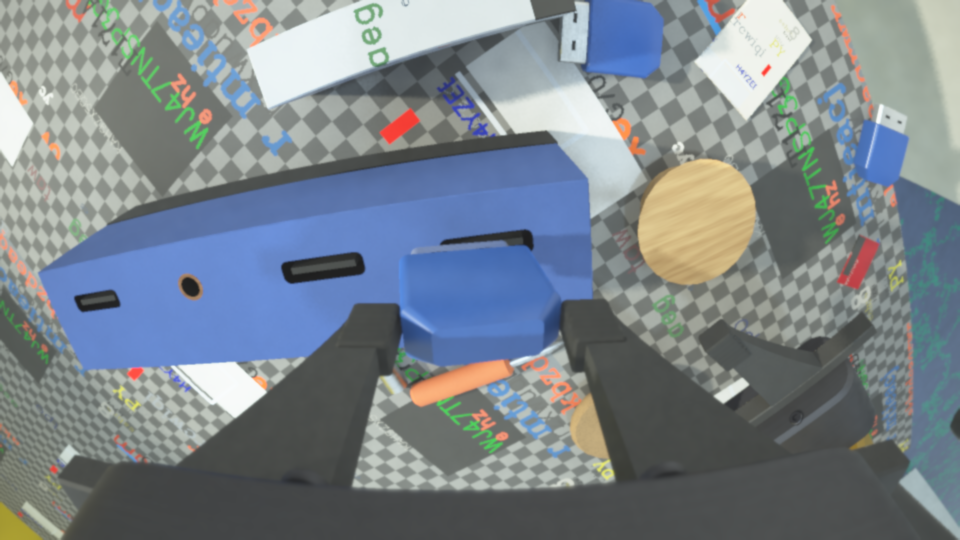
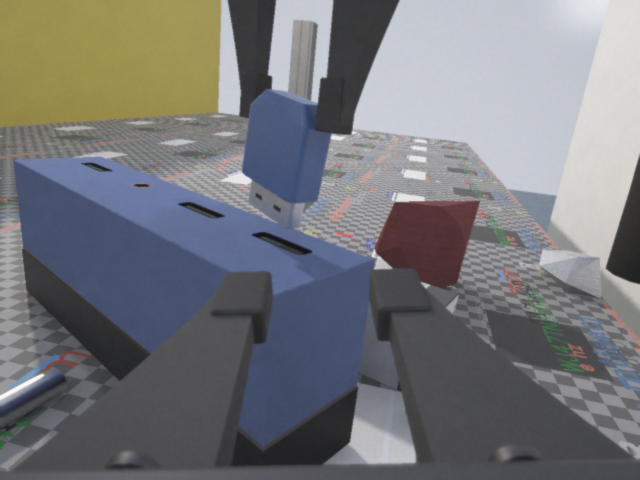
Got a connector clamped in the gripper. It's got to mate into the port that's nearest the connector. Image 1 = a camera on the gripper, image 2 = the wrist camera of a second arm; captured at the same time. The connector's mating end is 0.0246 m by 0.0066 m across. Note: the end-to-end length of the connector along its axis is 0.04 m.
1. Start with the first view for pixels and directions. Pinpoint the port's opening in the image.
(486, 246)

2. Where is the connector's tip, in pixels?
(460, 255)

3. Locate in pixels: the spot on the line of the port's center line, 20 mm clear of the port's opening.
(489, 280)

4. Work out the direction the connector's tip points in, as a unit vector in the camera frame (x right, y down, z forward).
[-0.16, -0.42, 0.89]

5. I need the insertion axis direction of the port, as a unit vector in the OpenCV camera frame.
[-0.02, -0.44, 0.90]

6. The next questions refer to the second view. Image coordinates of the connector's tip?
(273, 214)

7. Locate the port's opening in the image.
(281, 242)

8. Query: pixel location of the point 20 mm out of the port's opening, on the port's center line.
(285, 185)

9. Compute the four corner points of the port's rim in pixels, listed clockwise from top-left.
(248, 234), (264, 231), (315, 251), (300, 256)

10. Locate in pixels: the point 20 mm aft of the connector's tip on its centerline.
(282, 158)

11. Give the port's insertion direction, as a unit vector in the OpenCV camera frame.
[-0.10, 0.94, 0.31]

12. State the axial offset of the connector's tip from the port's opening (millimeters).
8

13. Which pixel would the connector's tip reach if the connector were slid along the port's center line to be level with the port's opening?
(271, 236)

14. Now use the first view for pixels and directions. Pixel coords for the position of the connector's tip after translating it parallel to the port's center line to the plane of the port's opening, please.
(460, 243)

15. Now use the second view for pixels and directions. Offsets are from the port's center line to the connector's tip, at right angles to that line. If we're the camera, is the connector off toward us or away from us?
away from us

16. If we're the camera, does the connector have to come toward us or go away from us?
toward us

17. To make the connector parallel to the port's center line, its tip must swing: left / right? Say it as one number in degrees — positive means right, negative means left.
5

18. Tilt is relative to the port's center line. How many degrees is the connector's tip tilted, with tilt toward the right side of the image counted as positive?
-5°

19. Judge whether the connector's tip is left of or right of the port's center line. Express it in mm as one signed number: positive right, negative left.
-3

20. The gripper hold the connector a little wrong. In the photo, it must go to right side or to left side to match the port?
Right side

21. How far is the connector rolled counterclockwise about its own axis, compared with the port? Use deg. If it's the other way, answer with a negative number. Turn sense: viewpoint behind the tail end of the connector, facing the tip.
-6

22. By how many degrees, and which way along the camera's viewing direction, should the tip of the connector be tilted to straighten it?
6° toward the camera

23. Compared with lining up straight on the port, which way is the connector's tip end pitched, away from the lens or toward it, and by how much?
Away from the lens, 6°

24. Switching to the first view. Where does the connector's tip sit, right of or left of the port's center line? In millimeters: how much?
7 mm left

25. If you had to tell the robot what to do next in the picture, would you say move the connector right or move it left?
I'd say move it right.
